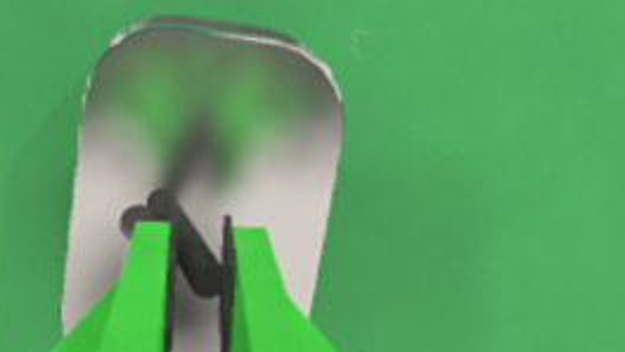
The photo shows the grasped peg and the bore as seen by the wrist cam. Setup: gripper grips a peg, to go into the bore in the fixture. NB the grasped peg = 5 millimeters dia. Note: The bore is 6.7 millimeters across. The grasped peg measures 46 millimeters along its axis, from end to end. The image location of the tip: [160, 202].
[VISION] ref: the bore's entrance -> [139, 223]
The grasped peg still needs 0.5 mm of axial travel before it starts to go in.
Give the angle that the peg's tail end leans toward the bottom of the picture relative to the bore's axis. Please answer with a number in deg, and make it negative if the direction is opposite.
-1

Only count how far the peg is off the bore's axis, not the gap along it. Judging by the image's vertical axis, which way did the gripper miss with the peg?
Up

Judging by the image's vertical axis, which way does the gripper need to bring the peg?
Down

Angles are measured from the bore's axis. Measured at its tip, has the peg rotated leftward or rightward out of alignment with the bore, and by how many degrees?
Leftward, 10°

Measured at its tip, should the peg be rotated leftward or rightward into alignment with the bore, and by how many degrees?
Rightward, 10°

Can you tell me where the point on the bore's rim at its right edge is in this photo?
[158, 223]

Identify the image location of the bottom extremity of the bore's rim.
[139, 242]

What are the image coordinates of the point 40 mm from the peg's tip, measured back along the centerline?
[201, 268]

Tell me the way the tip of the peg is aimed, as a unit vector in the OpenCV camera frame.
[-0.17, -0.29, 0.94]

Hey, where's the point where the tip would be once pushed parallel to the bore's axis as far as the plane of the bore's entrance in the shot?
[160, 201]

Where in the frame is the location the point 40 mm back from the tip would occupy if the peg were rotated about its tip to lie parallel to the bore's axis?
[151, 274]
